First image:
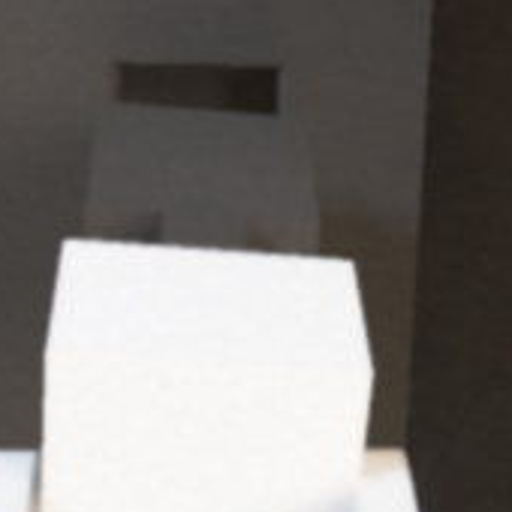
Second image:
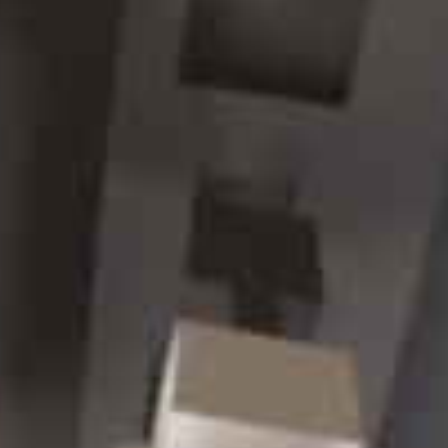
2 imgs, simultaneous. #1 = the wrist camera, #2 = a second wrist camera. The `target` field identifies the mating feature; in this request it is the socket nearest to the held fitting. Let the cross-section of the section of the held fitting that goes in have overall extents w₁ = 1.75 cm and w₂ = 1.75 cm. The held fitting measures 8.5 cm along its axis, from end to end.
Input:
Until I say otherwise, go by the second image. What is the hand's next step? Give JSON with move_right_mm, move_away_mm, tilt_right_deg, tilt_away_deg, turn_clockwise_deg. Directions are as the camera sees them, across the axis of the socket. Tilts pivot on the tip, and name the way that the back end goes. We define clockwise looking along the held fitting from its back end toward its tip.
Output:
{"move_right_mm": -0.5, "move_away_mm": 0.5, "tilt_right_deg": 0, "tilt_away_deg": 0, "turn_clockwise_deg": -4}
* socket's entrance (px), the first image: (199, 147)
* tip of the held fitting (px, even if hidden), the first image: (195, 177)
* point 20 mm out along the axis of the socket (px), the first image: (200, 208)
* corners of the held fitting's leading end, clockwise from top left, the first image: (142, 119), (256, 128), (246, 234), (136, 225)
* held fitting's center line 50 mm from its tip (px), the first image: (195, 365)
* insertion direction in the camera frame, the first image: [-0.08, -0.50, 0.86]
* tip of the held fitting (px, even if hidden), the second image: (241, 238)
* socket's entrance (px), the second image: (239, 221)
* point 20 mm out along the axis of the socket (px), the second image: (237, 268)
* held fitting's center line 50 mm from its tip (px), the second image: (239, 383)
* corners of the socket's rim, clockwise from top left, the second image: (197, 170), (295, 184), (279, 270), (185, 257)
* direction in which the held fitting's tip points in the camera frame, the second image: [-0.07, -0.63, 0.77]
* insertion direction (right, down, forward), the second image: [-0.06, -0.63, 0.77]
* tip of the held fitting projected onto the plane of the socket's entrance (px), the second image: (242, 219)
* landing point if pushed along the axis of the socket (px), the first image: (195, 152)
